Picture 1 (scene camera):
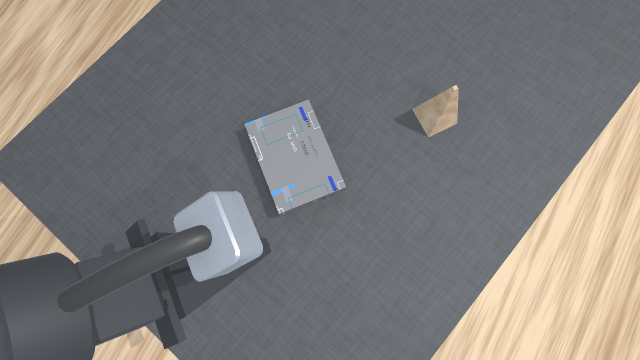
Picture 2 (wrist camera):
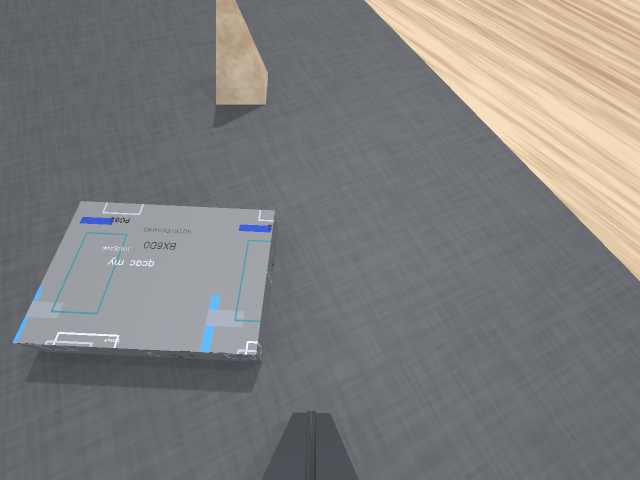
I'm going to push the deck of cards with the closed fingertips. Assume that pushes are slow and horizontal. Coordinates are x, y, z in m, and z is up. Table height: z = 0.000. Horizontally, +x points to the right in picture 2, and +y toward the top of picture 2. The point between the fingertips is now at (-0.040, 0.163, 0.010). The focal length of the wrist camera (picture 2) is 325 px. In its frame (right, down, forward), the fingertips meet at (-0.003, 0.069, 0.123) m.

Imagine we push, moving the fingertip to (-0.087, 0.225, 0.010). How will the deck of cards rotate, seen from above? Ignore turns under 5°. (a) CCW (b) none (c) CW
a
